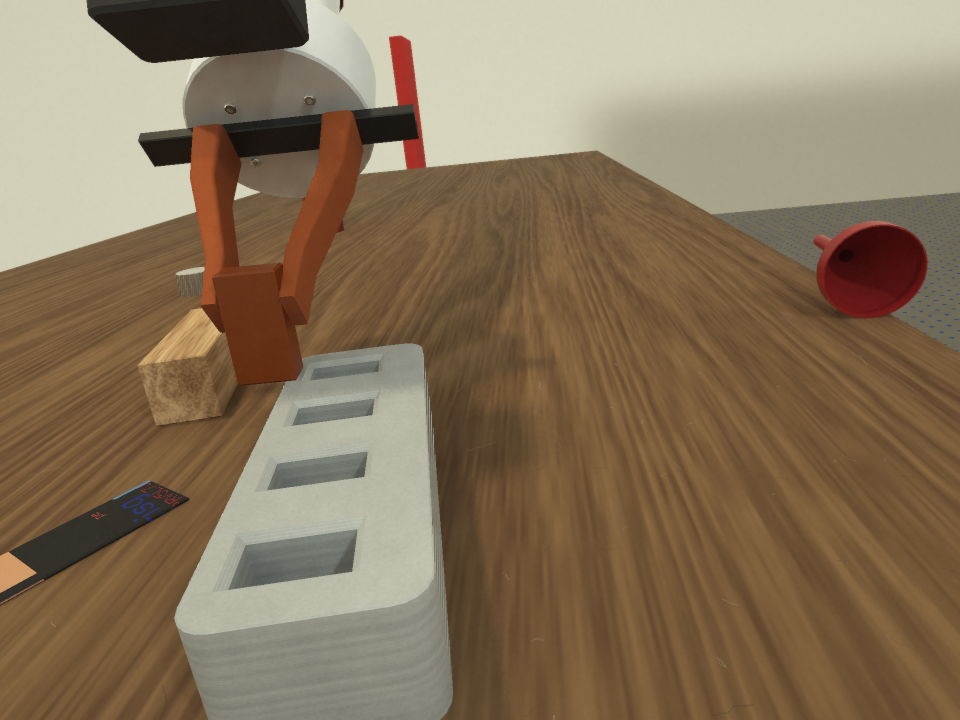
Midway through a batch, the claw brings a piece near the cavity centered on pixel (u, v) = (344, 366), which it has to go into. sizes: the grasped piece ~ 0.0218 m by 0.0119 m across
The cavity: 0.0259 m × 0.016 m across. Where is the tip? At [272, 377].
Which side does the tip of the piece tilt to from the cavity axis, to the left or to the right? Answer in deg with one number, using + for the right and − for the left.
-0.4

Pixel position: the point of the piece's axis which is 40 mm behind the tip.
[248, 274]

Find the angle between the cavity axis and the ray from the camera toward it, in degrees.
70.4 degrees

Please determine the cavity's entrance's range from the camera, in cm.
25.4 cm

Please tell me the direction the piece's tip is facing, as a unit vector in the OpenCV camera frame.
[0.09, 0.93, 0.37]

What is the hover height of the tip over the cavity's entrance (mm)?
0.4 mm

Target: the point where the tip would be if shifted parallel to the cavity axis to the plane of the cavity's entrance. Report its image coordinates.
[272, 378]

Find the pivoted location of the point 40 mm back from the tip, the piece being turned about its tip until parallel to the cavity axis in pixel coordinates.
[248, 274]

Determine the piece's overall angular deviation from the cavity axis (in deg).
1.2 degrees
